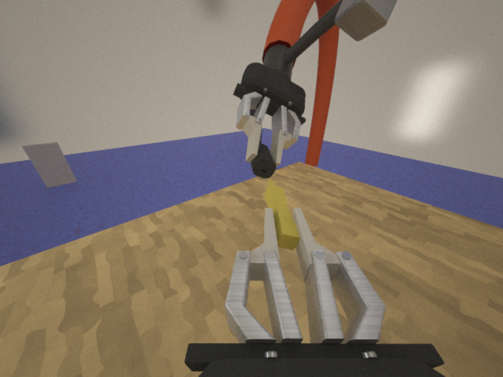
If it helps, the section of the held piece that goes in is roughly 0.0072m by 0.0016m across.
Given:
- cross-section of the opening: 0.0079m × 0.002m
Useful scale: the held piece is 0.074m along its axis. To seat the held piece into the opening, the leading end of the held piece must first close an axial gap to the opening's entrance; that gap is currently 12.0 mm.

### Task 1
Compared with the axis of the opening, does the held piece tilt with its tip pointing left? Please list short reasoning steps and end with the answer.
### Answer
Tip at (270, 181)
50 mm back along its center line: (280, 216)
If it were straight, that would be at (283, 217)
The difference has a component of 2.4 px left
At about 1.31 px/mm, that's 2.4 / 1.31 = 1.8 mm
Its back end leans asin(1.8 / 50) = 2° that way, so its tip points right
Answer: no

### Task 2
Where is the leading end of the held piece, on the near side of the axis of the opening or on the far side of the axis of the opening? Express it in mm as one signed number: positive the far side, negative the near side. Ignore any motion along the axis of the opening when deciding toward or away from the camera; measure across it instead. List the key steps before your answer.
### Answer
Tip at (270, 181), opening at (263, 171)
Gap along the axis ≈ 12.0 mm
Pushed straight in, it lands at (268, 174)
Its miss has a component of 5.3 px to the far side
Scale that way ≈ 0.8 px/mm
Offset = 5.3 / 0.8 = 6.6 mm
Answer: +6.6

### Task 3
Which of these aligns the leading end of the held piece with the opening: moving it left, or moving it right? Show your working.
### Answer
Tip at (270, 181), opening at (263, 171)
Gap along the axis ≈ 12.0 mm
Pushed straight in, it lands at (268, 174)
Its miss has a component of 3.2 px right
Scale that way ≈ 0.96 px/mm
Offset = 3.2 / 0.96 = 3.3 mm
Answer: left

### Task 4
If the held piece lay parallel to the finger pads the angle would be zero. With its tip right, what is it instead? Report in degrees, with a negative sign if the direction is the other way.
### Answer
-4

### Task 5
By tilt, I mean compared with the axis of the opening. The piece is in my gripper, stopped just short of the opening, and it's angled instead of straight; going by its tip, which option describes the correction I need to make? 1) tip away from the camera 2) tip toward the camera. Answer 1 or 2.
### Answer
2
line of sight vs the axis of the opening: 32°
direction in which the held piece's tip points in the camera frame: [-0.07, -0.58, 0.81]
